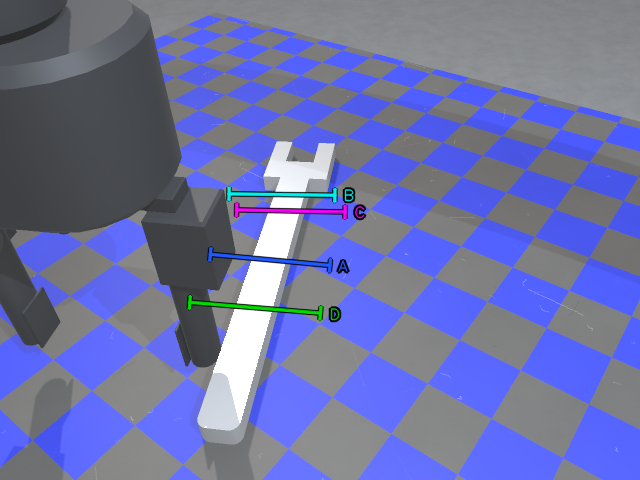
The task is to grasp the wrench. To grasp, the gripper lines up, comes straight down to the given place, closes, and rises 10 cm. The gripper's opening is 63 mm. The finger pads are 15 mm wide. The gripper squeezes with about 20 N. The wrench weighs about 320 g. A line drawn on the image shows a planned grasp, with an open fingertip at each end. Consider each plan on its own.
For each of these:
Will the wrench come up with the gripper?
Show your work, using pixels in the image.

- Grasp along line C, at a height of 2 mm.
Open fingertips: (236, 209) and (345, 211)
Way in: clear.
The fingers overlap it by 8 mm from their tips.
Width at the pads: 17 mm
Once gripped, the pads press on it head-on.
Weight: about 320 g
Center of mass: (276, 244), 33 mm horizontally from the middle of where it's gripped
The pads can hold that.
Answer: Yes

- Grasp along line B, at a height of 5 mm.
Open fingertips: (229, 193) and (334, 195)
Way in: clear.
The fingers overlap it by 6 mm from their tips.
Width at the pads: 17 mm
Once gripped, the pads press on it head-on.
Weight: about 320 g
Center of mass: (276, 244), 45 mm horizontally from the middle of where it's gripped
The pads can hold that.
Answer: Yes
